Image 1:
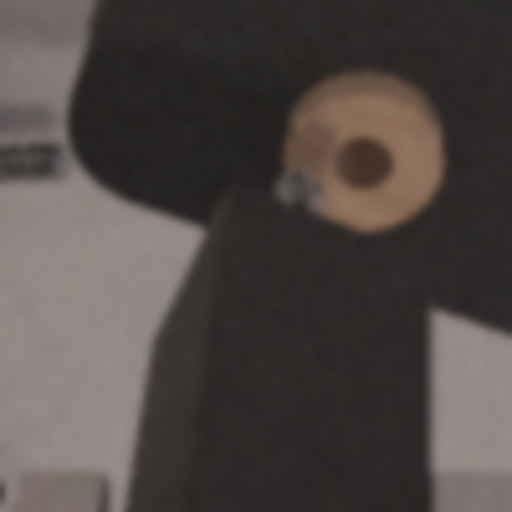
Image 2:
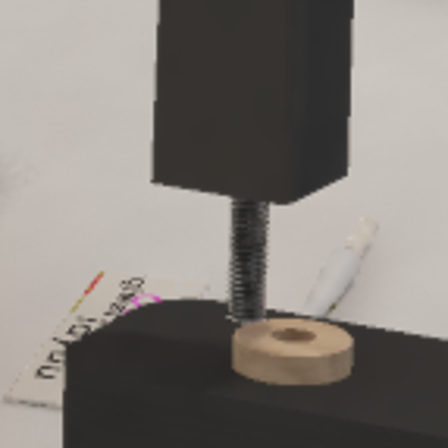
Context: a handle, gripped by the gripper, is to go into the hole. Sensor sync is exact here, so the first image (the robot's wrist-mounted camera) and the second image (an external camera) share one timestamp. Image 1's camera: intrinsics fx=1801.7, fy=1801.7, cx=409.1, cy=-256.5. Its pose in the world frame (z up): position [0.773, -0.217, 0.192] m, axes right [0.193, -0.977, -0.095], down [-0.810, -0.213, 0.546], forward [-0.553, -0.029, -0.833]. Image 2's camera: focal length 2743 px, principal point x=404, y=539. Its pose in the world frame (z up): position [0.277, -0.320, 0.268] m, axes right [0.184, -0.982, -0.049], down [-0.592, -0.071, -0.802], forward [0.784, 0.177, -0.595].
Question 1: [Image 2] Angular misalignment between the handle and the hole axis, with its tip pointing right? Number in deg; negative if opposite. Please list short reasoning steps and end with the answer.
Tip at x=245, y=318
30 mm back along its center line: x=252, y=120
If it were straight, that would be at x=252, y=120
The difference has a component of 0.0 px right
At about 6.85 px/mm, that's 0.0 / 6.85 = 0.0 mm
Its back end leans asin(0.0 / 30) = 0° that way
Answer: 0
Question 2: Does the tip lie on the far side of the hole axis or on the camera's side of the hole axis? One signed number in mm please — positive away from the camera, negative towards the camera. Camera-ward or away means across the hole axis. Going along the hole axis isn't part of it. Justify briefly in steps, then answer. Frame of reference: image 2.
Image 2: tip at x=245, y=318, hole at x=293, y=335
Image 1: tip at x=299, y=191, hole at x=363, y=163
Let g be the gap along the axis, d the offset away from image 2's camera, and s the offset to the right in image 2
s ≈ -7.3 mm
In image 2 it looks 2.3 mm out along the axis: 0.95 g + 0.3 d = 2.3
In image 1 it looks 3.2 mm out along the axis: 0.52 g - 0.85 d - 0.03 s = 3.2
Solving: g = 3.0 mm, d = -1.7 mm
Answer: -1.7
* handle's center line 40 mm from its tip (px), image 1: x=280, y=429
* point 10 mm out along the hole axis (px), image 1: x=362, y=212
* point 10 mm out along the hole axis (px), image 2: x=296, y=271
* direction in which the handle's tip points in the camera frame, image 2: [-0.06, 0.93, 0.37]
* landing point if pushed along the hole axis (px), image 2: x=245, y=336
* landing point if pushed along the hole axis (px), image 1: x=300, y=177
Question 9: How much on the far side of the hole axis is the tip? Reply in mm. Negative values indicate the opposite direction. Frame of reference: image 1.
+2.2
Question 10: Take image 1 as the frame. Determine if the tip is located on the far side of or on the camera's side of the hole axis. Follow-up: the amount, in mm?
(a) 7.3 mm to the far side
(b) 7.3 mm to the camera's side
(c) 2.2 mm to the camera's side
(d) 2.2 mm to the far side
d
